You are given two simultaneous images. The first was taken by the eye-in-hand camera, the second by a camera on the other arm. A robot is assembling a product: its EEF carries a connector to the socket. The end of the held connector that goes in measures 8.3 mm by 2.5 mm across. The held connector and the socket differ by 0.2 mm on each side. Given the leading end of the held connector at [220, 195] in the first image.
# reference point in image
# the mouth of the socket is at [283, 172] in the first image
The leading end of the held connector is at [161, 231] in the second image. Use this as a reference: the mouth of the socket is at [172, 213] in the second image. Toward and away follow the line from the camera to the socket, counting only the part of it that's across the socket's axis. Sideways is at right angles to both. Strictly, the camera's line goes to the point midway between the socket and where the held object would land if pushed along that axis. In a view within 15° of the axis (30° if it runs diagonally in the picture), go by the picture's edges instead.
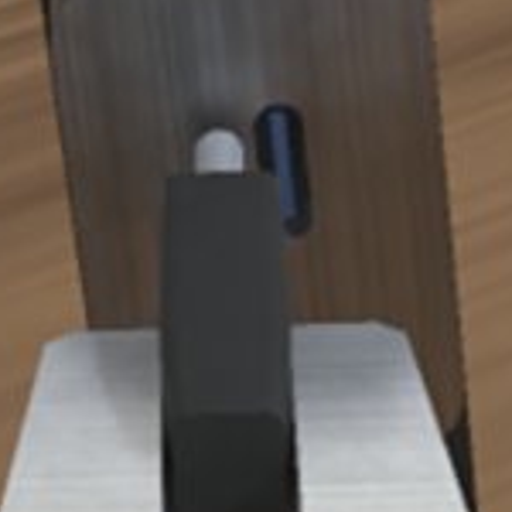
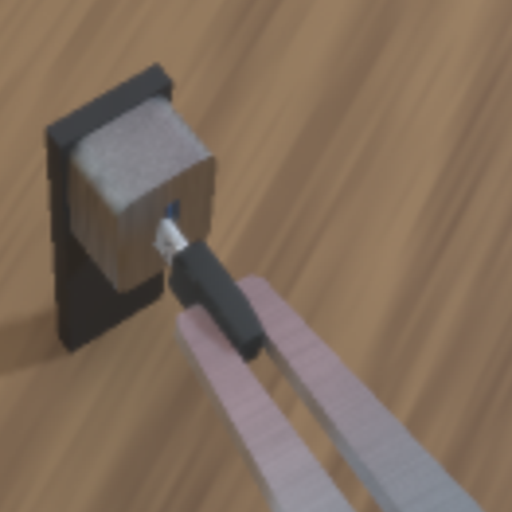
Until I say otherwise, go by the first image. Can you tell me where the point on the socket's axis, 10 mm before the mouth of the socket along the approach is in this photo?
[297, 269]

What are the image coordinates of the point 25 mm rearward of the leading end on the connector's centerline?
[230, 480]

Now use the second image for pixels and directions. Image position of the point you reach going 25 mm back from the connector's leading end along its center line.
[244, 342]

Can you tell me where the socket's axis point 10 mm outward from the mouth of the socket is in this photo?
[206, 255]

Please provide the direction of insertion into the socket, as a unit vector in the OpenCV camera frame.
[-0.56, -0.72, 0.42]

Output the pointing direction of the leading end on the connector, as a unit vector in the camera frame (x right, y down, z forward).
[-0.53, -0.74, 0.41]

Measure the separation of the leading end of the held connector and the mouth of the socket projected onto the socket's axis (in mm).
1.8 mm

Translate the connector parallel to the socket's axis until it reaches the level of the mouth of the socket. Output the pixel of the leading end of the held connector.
[155, 223]

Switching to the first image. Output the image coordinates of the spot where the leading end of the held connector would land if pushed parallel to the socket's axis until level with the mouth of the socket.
[218, 179]

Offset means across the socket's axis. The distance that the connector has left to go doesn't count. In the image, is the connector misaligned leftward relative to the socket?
Yes

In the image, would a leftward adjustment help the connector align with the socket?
No

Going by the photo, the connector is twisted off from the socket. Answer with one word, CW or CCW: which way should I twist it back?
CCW

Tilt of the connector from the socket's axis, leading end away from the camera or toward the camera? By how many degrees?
toward, 1°

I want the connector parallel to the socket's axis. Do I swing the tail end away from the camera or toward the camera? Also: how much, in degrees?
toward, 1°

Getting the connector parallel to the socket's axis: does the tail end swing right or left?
right

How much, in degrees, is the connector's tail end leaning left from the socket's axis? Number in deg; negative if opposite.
2
